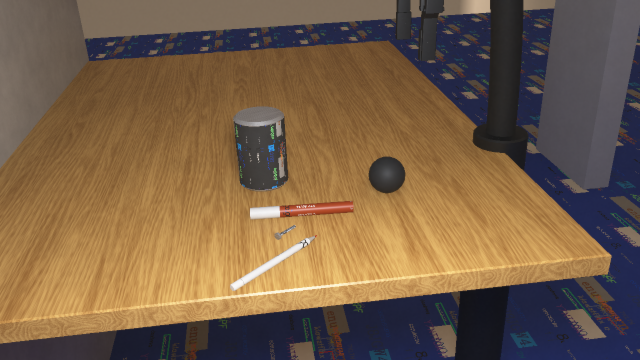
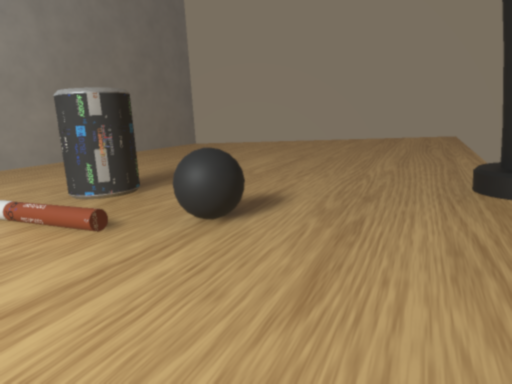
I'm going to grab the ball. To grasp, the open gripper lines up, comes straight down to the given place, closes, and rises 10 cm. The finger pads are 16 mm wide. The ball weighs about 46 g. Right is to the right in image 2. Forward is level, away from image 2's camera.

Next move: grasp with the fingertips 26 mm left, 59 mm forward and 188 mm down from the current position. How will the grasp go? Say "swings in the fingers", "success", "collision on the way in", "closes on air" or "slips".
slips
